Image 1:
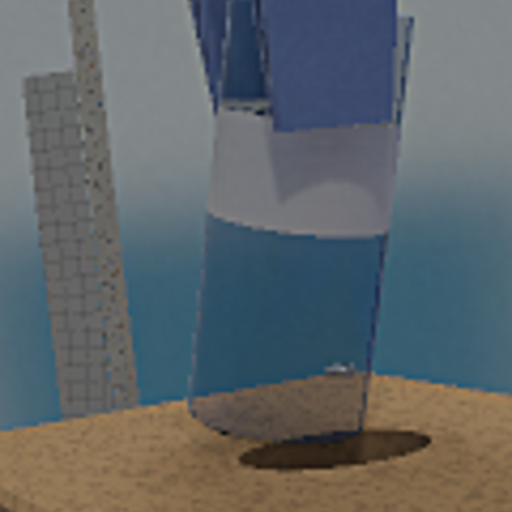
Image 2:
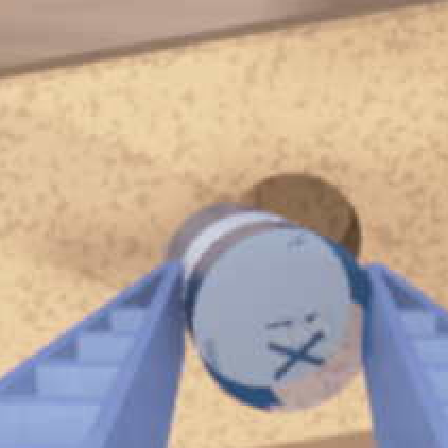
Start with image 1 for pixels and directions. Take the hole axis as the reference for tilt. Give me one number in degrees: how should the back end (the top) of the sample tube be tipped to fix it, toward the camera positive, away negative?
-7°
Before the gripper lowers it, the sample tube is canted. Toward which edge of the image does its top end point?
Right
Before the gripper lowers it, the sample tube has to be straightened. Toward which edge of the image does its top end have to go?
Left
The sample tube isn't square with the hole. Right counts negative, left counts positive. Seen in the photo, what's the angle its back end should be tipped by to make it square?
12°
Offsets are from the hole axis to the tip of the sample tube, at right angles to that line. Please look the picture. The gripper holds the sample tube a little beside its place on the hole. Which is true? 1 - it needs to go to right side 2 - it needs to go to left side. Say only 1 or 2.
1
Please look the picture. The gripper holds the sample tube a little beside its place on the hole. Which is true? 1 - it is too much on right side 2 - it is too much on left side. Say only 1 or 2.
2
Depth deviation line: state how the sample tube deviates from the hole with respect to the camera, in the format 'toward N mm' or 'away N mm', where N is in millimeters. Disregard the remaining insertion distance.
away 10.5 mm
